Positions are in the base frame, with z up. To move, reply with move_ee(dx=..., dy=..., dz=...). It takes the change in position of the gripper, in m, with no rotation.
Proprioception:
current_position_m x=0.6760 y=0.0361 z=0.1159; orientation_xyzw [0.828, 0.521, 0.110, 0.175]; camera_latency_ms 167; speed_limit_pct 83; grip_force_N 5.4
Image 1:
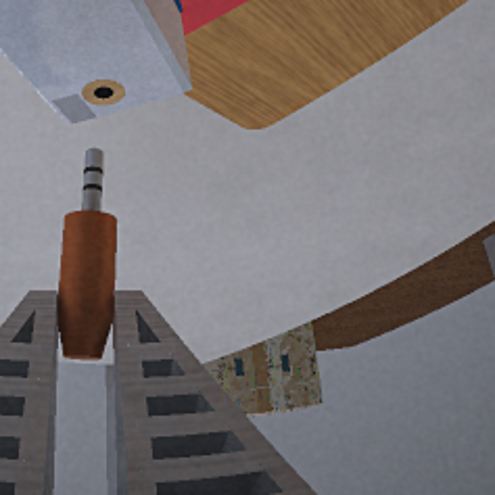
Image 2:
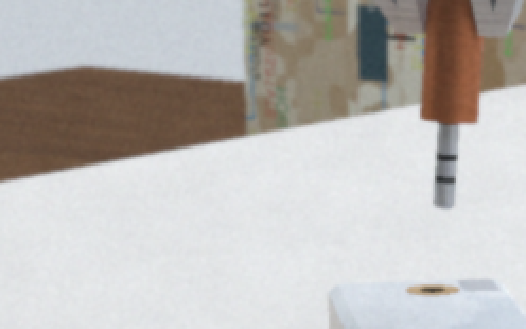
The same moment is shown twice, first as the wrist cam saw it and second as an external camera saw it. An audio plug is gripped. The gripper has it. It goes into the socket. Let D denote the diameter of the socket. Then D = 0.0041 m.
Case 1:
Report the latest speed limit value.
83%
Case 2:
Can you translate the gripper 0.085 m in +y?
move_ee(dx=0.0000, dy=0.0850, dz=0.0000)
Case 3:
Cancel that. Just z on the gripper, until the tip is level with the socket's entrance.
move_ee(dx=0.0000, dy=0.0000, dz=-0.0136)
